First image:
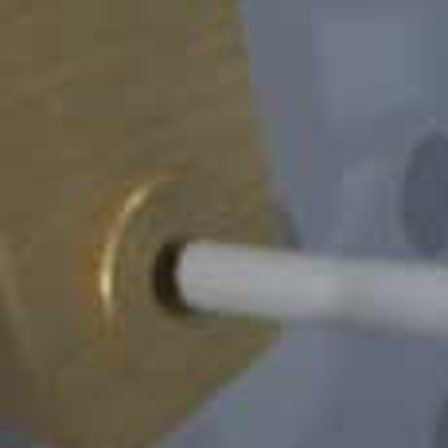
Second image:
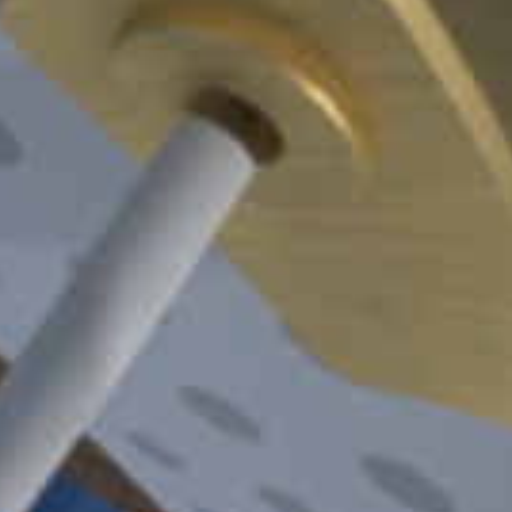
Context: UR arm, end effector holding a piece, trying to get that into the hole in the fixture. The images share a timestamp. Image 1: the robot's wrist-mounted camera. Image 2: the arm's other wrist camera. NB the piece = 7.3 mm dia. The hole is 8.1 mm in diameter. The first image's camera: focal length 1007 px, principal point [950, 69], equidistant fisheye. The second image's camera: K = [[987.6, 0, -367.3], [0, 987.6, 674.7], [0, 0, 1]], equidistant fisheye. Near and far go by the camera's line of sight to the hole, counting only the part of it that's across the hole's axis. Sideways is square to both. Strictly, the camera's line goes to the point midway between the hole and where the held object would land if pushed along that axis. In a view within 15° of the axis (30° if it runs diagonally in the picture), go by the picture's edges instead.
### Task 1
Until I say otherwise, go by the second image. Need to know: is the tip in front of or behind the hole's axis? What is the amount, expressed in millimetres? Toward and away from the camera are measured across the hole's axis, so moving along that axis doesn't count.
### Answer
Behind, 1 mm

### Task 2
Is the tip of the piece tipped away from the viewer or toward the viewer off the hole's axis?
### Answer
Toward

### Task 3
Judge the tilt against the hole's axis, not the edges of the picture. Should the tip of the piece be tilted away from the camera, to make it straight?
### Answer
Yes

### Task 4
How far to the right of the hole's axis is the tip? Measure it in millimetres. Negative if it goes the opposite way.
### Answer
-1

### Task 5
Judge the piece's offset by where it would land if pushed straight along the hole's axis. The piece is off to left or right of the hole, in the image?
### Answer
Left

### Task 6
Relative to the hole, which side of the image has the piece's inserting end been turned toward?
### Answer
Right

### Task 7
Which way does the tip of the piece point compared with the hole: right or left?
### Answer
Right
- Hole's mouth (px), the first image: [181, 278]
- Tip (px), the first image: [198, 273]
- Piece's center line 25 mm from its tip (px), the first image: [379, 296]
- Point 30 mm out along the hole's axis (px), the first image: [376, 324]
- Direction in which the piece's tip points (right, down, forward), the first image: [-1.00, -0.02, -0.03]
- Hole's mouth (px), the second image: [231, 126]
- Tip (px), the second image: [214, 145]
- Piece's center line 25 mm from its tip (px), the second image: [51, 390]
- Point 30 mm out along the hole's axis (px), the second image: [72, 443]
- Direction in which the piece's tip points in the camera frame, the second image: [0.52, -0.77, -0.36]
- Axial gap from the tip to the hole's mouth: 2 mm
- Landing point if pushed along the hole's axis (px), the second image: [221, 129]
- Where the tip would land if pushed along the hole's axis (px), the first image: [188, 271]
